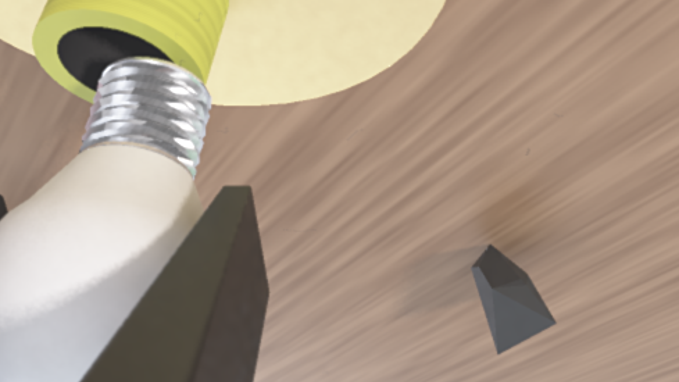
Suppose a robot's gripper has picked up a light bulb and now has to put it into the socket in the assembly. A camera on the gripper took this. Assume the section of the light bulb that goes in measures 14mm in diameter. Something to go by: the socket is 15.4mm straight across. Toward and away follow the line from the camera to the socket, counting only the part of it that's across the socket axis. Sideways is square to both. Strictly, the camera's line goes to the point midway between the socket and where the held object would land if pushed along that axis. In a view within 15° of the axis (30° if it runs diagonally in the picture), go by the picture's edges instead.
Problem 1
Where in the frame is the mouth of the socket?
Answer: (120, 67)
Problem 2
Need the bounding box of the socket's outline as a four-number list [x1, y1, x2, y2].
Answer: [57, 26, 181, 104]
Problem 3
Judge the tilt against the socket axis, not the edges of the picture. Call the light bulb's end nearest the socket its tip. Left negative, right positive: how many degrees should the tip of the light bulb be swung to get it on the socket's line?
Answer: 3°
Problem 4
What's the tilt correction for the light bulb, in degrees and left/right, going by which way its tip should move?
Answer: 3° right
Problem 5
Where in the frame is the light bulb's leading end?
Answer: (157, 88)
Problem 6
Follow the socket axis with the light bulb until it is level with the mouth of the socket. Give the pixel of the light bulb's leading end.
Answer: (160, 80)
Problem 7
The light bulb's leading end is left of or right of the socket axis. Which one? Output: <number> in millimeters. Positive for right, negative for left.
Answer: 5
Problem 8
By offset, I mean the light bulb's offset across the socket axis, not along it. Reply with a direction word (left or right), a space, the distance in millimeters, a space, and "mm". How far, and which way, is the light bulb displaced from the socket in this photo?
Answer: right 5 mm
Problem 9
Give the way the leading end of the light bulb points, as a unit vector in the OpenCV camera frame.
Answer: [-0.01, -0.86, 0.50]
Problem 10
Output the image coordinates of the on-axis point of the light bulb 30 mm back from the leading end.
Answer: (105, 294)
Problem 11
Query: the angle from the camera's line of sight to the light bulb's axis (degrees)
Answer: 54 degrees
